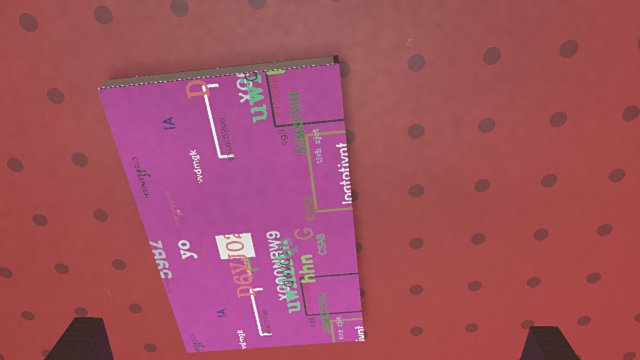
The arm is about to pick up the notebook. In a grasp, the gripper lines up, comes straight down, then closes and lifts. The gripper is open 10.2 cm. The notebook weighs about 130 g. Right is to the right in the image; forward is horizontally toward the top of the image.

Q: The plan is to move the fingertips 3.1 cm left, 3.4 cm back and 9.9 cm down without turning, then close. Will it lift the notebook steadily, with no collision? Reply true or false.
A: true
